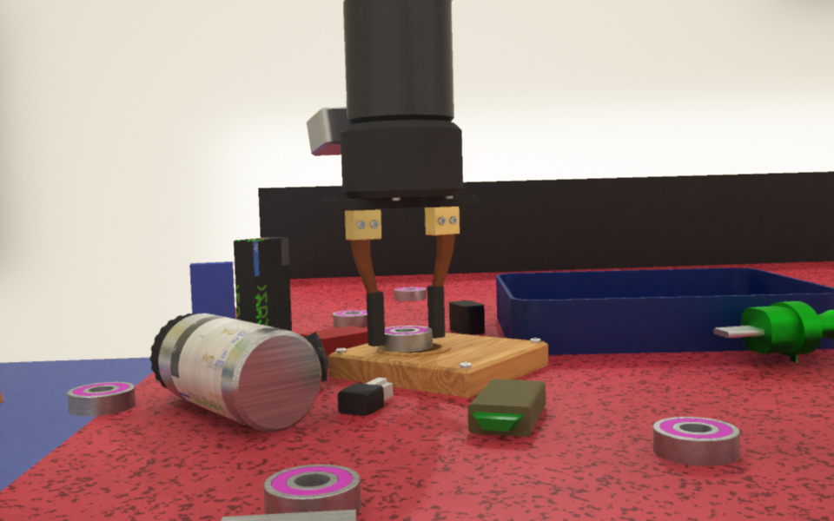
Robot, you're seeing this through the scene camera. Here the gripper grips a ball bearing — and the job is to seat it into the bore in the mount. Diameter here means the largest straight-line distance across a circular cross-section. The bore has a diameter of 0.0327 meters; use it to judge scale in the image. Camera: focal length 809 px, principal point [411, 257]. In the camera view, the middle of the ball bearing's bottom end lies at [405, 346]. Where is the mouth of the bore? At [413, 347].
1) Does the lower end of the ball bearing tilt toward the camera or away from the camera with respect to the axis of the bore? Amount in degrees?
0°

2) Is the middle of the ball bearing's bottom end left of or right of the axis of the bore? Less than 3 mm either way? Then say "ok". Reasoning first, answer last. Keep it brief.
Lower end at [405, 346], bore at [413, 347]
Gap along the axis ≈ 0.1 mm
Pushed straight in, it lands at [405, 347]
Its miss has a component of 8.4 px left
Scale that way ≈ 1.7 px/mm
Offset = 8.4 / 1.7 = 4.9 mm
Final answer: Left

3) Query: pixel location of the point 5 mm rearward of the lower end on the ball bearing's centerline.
[405, 338]

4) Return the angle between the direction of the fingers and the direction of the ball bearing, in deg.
0°

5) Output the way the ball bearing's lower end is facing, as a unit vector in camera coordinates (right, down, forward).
[0.03, 1.00, 0.08]

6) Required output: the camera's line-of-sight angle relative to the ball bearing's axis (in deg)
79°

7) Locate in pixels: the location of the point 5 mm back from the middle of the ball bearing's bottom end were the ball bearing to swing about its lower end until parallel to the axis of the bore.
[405, 338]
